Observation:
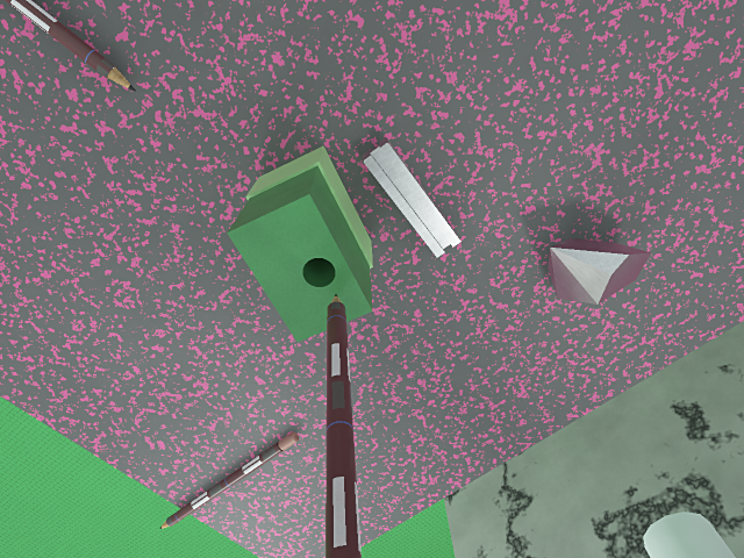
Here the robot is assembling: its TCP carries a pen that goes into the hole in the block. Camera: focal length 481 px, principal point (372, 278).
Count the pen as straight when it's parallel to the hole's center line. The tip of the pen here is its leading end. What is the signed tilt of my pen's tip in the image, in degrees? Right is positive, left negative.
-3°
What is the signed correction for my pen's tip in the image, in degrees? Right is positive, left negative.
3°
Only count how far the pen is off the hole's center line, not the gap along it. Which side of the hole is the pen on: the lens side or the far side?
the far side
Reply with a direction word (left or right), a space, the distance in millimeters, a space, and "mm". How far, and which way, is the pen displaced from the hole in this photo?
right 7.6 mm
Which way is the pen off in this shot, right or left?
It's off to the right.
